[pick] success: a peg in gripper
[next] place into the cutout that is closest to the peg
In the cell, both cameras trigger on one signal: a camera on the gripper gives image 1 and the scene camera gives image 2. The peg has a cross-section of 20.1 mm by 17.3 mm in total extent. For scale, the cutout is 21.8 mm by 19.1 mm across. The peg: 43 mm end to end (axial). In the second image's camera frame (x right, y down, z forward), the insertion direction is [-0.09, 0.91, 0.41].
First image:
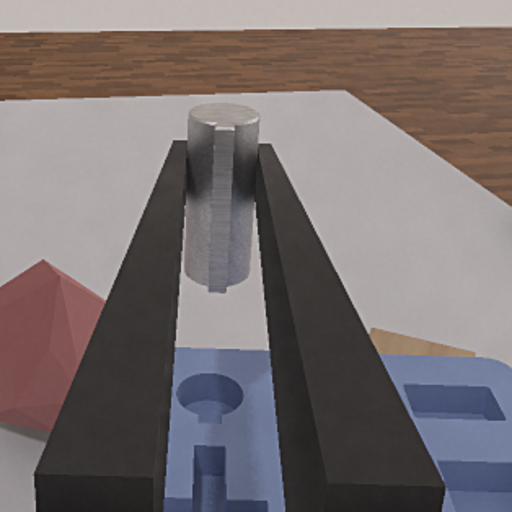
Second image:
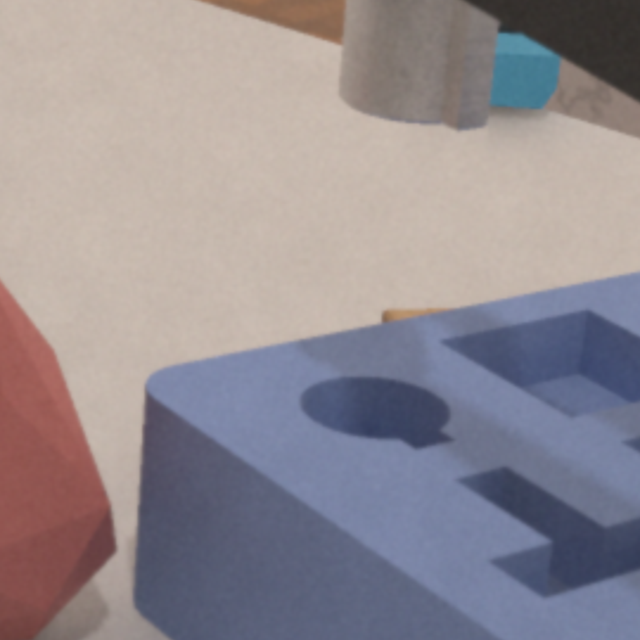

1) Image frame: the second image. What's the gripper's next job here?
It's lined up and straight, so guide it straight in.
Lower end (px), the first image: [216, 271]
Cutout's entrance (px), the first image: [209, 393]
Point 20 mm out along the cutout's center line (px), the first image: [212, 334]
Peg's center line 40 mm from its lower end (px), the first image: [223, 126]
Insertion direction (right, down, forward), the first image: [-0.04, 0.92, 0.38]
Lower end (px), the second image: [410, 102]
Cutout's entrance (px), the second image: [375, 407]
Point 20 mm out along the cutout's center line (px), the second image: [390, 257]
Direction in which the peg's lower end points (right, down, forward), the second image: [-0.09, 0.91, 0.40]
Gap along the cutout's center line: 39.7 mm
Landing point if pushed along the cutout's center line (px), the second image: [379, 407]
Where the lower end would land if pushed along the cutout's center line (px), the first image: [211, 394]
